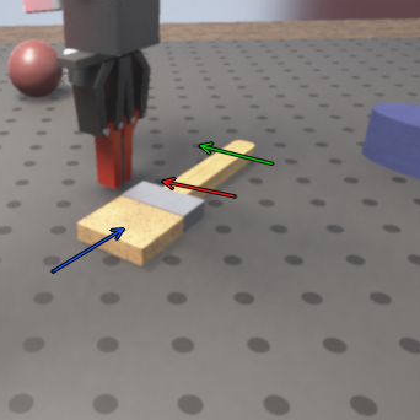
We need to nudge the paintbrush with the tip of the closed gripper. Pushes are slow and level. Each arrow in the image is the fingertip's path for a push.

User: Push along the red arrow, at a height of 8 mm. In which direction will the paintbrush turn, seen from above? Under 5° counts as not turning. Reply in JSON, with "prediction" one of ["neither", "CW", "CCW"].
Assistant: {"prediction": "CCW"}

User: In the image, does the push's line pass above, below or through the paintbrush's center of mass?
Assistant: Above it

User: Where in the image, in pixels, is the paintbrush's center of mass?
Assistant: (173, 198)

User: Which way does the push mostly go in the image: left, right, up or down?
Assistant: left

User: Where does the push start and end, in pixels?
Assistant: From (234, 196) to (163, 181)
